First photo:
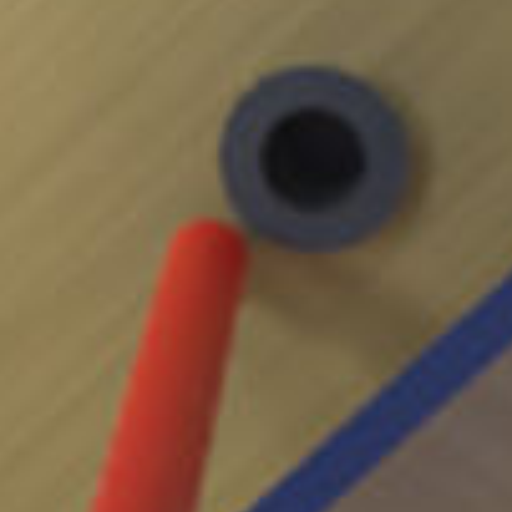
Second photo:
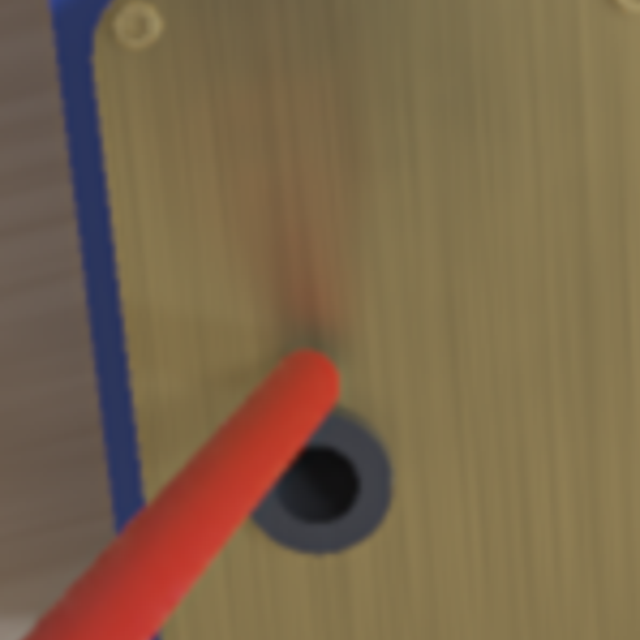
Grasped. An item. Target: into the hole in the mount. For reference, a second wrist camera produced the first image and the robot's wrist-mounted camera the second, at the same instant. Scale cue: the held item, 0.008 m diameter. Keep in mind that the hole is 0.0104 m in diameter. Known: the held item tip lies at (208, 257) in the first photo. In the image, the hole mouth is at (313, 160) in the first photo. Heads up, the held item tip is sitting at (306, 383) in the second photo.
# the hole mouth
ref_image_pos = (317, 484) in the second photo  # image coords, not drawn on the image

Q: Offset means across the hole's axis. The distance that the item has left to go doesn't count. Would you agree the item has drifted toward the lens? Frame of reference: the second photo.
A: Yes

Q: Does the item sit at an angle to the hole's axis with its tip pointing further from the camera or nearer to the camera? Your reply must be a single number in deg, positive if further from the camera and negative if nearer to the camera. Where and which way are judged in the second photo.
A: 3

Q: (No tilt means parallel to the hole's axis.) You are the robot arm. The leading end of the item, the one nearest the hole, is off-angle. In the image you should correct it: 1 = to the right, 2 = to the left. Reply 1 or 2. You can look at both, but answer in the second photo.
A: 2

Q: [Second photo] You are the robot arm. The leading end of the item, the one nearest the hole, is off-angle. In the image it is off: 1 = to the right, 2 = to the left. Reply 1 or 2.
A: 1

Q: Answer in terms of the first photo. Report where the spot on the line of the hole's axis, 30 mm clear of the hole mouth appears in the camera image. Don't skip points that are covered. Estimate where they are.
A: (282, 213)

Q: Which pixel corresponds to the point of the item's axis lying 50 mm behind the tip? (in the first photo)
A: (153, 477)

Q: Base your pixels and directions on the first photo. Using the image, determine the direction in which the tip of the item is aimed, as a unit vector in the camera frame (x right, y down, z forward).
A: [-0.04, -0.43, 0.90]

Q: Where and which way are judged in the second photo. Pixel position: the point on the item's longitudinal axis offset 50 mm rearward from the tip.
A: (199, 509)

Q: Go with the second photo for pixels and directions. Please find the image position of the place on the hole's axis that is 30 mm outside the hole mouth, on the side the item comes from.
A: (303, 587)

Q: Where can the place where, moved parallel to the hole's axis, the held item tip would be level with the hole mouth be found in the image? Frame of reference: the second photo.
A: (307, 377)

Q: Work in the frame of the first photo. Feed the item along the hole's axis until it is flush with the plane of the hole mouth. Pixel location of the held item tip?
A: (211, 253)
